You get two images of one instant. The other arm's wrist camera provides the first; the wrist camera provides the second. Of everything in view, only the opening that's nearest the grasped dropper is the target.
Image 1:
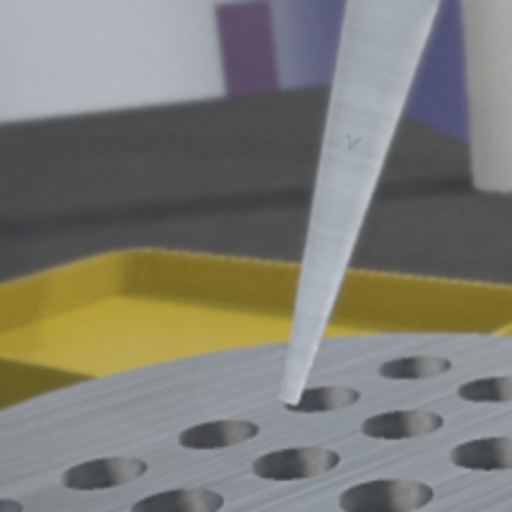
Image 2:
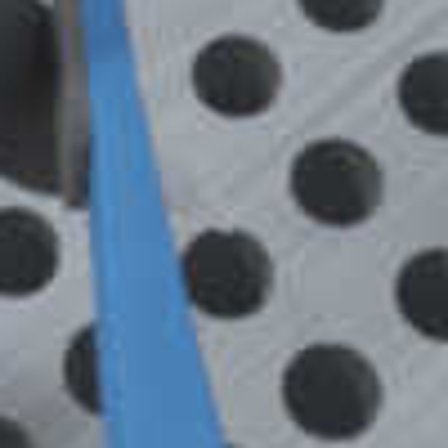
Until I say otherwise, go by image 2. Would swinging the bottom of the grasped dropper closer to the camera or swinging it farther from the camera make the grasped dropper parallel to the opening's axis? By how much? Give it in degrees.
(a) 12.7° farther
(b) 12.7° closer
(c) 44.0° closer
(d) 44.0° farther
b
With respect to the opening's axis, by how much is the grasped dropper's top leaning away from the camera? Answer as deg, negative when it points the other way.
-12.7
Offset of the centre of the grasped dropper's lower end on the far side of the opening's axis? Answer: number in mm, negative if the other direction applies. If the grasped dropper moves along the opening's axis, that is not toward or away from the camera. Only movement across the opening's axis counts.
3.1
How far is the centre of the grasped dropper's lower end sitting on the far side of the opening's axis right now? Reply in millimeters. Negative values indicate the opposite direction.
3.1
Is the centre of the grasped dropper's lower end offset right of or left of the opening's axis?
Left
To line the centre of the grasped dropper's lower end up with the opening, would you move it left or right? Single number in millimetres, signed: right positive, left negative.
1.5
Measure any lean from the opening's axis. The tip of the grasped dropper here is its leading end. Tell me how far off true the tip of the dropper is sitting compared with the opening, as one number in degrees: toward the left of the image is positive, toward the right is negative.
-17.5°
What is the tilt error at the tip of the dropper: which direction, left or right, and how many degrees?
Right, 17.5°
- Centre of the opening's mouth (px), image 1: (295, 463)
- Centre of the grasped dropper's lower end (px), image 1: (288, 401)
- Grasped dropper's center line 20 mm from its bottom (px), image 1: (329, 242)
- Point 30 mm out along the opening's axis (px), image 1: (267, 230)
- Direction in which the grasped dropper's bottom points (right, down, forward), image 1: [-0.26, 0.92, 0.30]
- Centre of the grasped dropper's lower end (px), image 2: (227, 222)
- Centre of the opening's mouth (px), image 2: (225, 272)
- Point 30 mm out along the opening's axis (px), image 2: (248, 195)
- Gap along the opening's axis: 9.5 mm
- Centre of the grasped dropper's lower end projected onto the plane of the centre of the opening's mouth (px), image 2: (220, 245)
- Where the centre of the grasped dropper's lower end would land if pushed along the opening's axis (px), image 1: (297, 472)
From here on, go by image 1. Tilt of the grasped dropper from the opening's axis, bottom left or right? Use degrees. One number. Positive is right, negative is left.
-21.0
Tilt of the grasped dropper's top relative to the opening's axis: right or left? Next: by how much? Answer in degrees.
21.0° right
